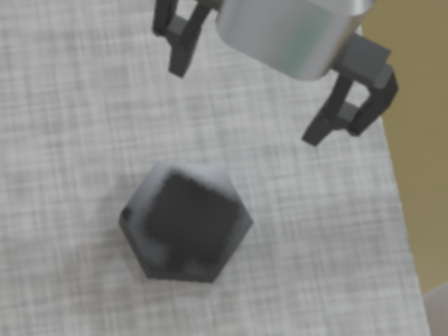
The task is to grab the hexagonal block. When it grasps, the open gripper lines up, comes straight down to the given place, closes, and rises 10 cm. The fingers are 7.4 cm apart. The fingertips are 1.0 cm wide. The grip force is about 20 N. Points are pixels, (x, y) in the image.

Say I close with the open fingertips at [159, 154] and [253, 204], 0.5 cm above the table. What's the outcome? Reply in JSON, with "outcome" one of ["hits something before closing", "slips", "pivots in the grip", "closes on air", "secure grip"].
{"outcome": "slips"}
